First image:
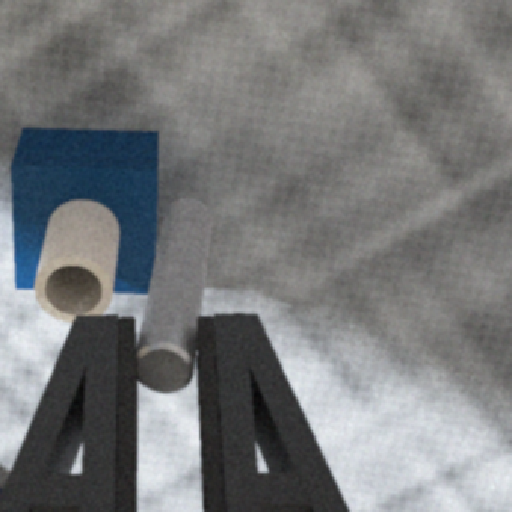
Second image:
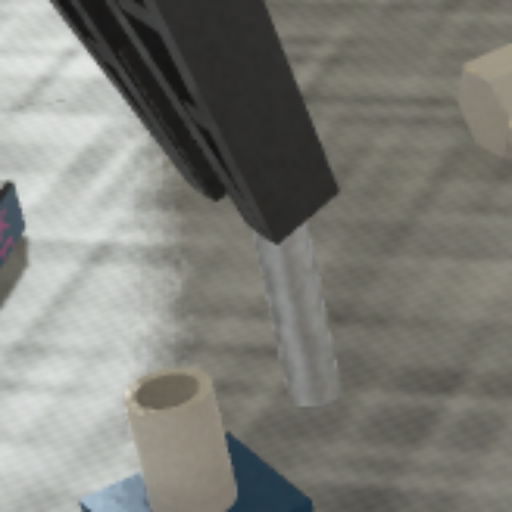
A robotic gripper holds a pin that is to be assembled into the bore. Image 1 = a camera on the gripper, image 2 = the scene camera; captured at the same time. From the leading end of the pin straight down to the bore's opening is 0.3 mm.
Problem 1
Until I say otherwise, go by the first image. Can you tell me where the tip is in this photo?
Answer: (188, 218)
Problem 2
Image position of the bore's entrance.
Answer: (73, 290)
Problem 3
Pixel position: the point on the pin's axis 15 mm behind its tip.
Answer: (176, 291)
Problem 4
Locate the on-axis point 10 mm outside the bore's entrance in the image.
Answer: (64, 344)
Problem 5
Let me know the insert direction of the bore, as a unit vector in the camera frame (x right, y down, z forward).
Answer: [0.06, -0.39, 0.92]
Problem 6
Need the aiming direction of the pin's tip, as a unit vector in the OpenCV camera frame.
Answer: [0.14, -0.35, 0.93]
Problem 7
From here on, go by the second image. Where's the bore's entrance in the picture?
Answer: (167, 391)
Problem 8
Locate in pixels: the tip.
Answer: (316, 397)
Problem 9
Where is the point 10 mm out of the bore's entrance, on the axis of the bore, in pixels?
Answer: (145, 303)
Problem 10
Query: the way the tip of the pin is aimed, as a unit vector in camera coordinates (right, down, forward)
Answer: [0.16, 0.82, 0.55]
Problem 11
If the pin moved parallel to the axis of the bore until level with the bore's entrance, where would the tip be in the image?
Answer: (317, 400)
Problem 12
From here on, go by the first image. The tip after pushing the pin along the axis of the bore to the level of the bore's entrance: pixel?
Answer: (188, 216)
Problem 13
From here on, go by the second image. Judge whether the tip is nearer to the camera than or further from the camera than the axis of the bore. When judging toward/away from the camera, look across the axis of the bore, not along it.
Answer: nearer
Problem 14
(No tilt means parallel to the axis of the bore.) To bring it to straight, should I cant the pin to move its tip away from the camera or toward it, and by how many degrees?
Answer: Tip away from the camera, 5°
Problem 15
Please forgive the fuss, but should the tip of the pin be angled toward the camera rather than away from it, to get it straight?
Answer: No
